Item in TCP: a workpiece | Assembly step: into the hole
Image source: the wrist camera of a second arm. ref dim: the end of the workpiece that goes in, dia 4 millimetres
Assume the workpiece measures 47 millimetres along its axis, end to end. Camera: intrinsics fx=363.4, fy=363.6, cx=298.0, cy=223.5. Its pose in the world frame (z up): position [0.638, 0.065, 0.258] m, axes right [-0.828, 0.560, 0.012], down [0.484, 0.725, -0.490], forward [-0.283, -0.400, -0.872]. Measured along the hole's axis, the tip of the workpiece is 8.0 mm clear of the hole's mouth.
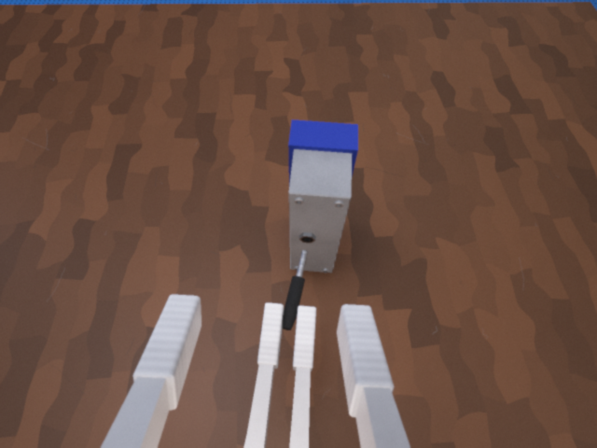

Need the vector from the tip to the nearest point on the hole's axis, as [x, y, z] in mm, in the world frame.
[-0.6, 0.5, -0.7]
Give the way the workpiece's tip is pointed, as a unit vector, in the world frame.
[-0.73, -0.69, -0.01]
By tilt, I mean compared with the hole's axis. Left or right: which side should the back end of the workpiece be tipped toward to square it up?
Right
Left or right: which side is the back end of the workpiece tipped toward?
Left
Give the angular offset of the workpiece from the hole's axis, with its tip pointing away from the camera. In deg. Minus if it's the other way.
0
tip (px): (305,251)
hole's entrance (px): (307,239)
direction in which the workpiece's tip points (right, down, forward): [0.22, -0.84, 0.49]
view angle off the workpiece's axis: 65 deg
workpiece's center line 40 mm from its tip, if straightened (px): (299,317)
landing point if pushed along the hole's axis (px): (306,239)
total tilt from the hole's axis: 8 deg
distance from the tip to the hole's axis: 1.0 mm
